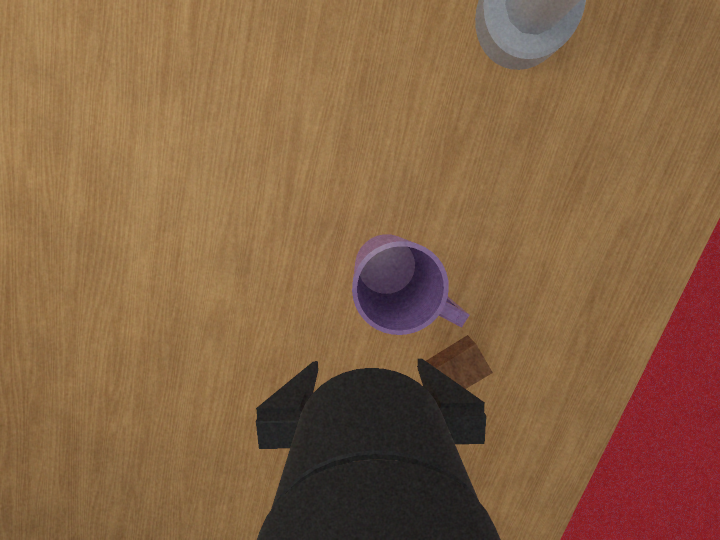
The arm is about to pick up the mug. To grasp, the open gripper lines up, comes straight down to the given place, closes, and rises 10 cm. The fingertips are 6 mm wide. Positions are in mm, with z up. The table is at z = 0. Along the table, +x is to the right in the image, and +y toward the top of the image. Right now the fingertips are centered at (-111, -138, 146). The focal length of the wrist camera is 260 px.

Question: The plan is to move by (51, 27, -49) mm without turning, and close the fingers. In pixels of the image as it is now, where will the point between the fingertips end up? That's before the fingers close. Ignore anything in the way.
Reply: (433, 296)

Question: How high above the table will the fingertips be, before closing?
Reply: 96 mm

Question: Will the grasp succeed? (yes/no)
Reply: yes

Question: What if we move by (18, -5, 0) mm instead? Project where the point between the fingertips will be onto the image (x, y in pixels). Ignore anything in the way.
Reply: (399, 372)

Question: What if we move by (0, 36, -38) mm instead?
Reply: (366, 288)

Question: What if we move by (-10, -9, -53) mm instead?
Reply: (353, 339)

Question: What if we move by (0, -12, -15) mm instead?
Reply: (367, 368)
